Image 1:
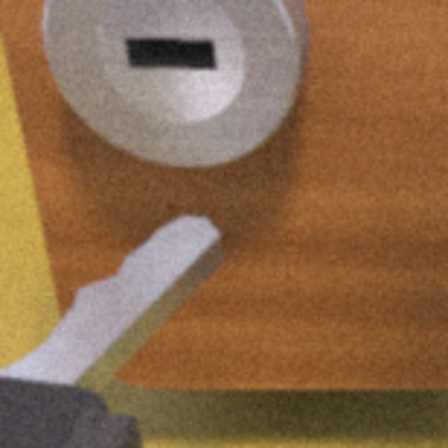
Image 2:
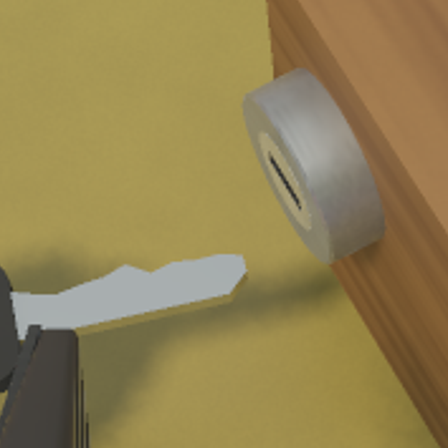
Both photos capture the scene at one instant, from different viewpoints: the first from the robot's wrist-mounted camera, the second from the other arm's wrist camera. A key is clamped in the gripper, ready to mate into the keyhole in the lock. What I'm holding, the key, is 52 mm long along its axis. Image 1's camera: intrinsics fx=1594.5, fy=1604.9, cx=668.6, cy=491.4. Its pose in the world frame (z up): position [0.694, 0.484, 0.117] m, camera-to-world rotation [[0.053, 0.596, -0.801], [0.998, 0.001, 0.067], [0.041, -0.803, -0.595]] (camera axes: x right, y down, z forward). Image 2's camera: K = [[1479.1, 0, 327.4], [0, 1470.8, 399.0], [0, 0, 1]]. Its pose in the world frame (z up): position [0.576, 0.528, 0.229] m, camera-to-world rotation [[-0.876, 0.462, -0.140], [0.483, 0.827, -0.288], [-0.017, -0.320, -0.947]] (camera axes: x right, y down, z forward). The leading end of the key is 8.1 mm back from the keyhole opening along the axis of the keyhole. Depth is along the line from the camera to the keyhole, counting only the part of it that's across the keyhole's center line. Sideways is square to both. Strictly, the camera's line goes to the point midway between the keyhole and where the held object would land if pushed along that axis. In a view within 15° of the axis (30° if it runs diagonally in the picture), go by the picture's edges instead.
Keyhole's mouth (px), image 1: (171, 53)
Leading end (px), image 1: (197, 230)
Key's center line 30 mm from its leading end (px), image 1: (38, 385)
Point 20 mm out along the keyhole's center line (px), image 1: (127, 140)
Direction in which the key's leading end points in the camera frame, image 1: [0.21, -0.57, 0.80]
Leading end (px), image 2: (245, 267)
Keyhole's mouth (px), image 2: (285, 181)
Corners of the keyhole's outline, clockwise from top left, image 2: (269, 150), (300, 201), (301, 212), (270, 161)
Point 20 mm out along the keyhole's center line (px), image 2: (147, 249)
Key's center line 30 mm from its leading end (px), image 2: (31, 314)
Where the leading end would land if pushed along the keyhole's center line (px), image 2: (296, 241)
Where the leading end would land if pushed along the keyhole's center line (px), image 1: (211, 193)
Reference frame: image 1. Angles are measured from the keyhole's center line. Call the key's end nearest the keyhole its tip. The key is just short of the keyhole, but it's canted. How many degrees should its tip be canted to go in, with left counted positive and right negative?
+14°
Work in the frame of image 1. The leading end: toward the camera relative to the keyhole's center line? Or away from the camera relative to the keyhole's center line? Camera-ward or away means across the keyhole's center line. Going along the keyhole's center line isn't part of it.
Away
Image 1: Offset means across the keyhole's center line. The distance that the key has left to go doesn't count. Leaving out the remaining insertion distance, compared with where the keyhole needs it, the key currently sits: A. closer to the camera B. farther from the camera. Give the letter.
B
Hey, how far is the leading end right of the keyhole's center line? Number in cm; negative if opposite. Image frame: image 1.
+0.89
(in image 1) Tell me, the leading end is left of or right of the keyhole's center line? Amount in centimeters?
Right, 0.89 cm
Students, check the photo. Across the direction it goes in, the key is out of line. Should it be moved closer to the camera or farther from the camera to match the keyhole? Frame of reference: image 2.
Closer
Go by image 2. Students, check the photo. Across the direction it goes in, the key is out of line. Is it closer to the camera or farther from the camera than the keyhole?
Farther
